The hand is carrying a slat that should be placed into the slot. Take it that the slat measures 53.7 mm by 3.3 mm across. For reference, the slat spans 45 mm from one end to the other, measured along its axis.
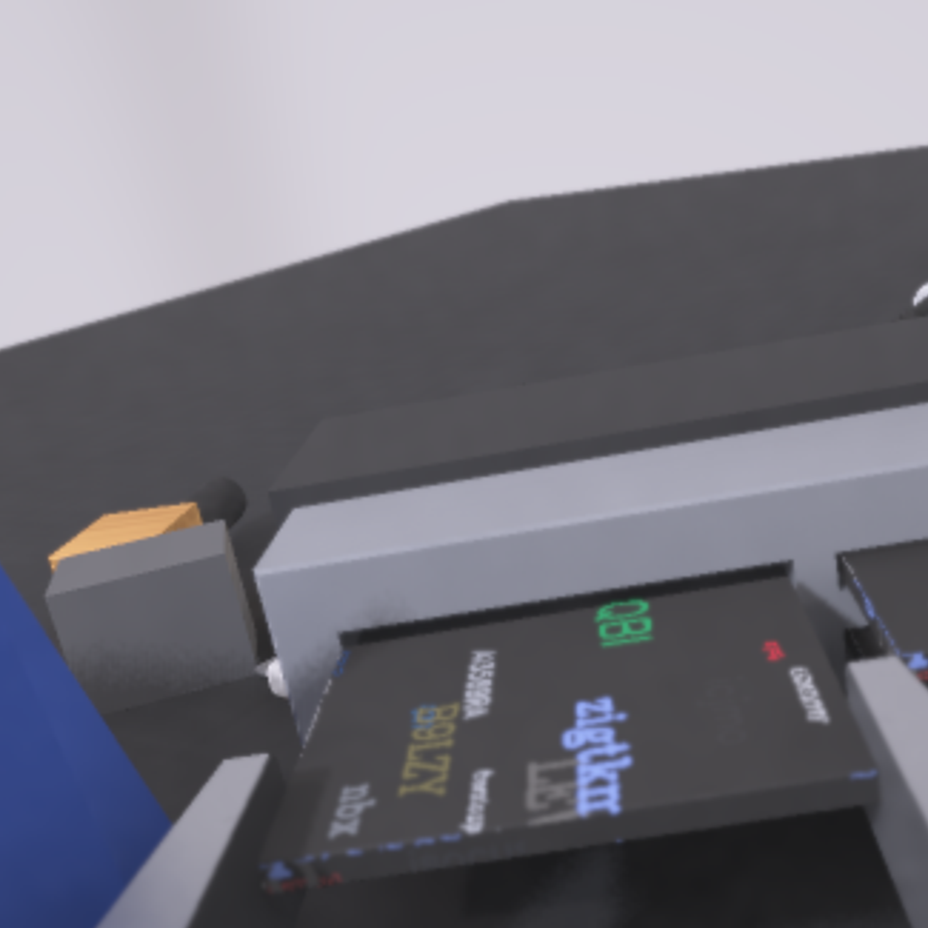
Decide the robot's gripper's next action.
It's lined up and straight, so guide it straight in.
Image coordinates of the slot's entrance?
(566, 615)
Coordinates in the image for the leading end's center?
(565, 624)
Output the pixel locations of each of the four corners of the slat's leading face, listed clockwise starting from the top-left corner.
(342, 647), (788, 575), (791, 601), (349, 671)
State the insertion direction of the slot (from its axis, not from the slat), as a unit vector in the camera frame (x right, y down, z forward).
[0.00, -0.35, 0.94]
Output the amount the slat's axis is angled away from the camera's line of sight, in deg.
23.4°
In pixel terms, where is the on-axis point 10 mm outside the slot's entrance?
(566, 650)
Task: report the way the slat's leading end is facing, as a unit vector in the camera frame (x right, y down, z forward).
[0.00, -0.35, 0.94]
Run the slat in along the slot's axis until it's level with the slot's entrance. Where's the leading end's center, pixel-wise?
(565, 618)
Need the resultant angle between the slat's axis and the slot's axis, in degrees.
0.2°
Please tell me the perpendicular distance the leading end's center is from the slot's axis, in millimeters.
0.4 mm
